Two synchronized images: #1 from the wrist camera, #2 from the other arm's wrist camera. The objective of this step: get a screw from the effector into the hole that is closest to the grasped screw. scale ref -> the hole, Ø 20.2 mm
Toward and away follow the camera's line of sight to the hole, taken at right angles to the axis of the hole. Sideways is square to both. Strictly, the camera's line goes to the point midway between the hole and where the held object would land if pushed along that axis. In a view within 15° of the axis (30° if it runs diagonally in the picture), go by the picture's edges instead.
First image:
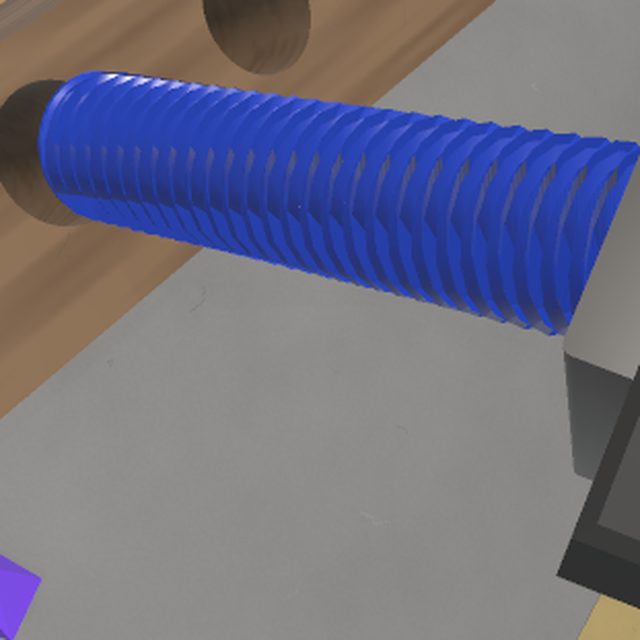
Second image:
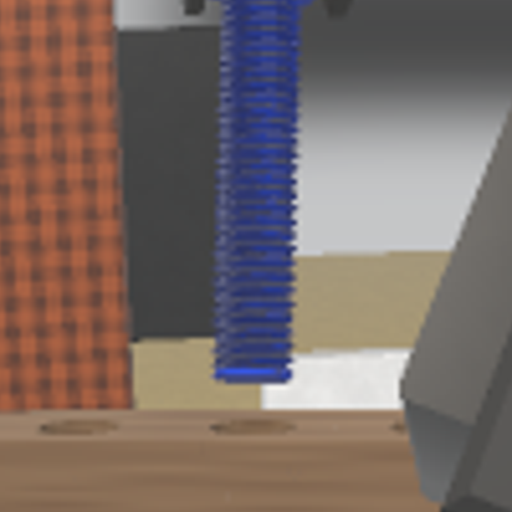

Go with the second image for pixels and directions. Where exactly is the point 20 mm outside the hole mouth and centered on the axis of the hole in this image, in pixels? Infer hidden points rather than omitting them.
[252, 342]
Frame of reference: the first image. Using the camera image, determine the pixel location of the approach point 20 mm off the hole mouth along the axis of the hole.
[130, 136]
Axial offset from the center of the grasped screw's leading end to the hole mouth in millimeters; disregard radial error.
11.1 mm
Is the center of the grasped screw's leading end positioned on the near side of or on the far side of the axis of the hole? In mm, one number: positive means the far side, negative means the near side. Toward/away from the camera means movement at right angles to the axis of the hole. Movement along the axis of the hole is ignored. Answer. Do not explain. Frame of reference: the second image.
+0.1
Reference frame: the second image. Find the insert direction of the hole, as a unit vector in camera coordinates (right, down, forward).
[0.01, 0.98, 0.21]
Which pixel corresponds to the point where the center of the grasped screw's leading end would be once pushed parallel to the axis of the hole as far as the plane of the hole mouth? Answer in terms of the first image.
[61, 154]
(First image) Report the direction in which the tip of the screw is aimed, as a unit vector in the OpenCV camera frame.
[-0.76, -0.28, 0.59]
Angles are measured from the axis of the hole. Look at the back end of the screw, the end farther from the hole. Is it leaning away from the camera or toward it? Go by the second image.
Away
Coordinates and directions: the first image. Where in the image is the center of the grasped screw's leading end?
[98, 145]
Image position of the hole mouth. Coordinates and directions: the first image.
[61, 153]
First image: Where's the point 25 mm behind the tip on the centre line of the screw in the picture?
[219, 168]
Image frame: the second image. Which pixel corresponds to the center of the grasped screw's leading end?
[252, 380]
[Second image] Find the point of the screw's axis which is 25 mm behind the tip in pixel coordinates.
[254, 275]
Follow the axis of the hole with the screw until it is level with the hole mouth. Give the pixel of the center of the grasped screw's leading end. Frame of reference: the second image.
[253, 426]
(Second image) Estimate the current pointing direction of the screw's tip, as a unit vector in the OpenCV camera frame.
[-0.02, 1.00, -0.05]
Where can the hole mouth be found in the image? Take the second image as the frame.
[253, 426]
